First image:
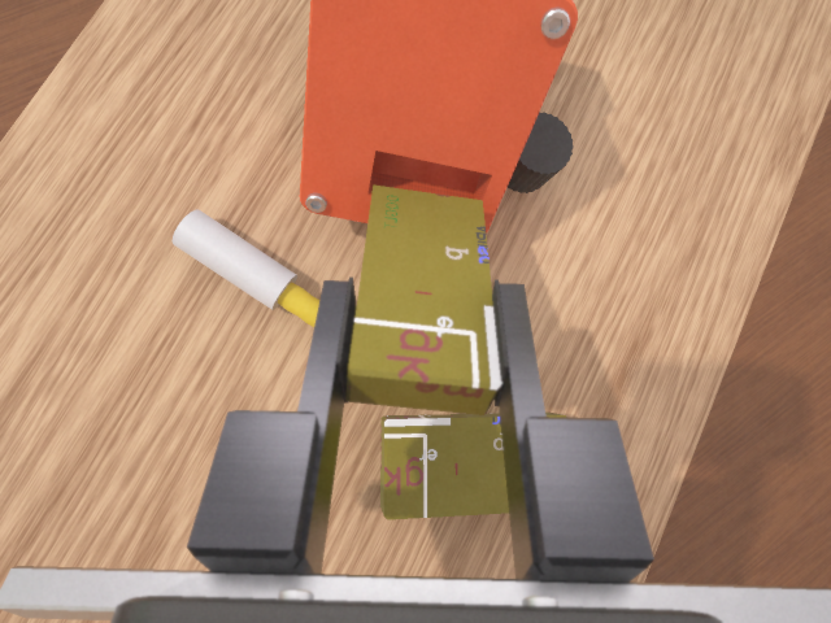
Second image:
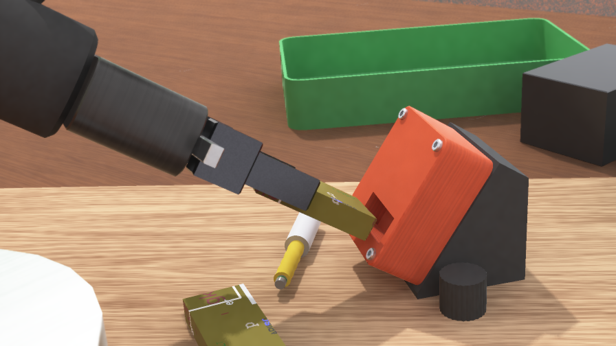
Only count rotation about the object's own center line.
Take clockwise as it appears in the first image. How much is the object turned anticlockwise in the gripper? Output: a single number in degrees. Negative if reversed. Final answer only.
-9

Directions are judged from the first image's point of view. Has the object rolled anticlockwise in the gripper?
no

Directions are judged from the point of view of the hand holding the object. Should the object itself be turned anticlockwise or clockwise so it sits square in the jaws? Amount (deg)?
anticlockwise, 9°
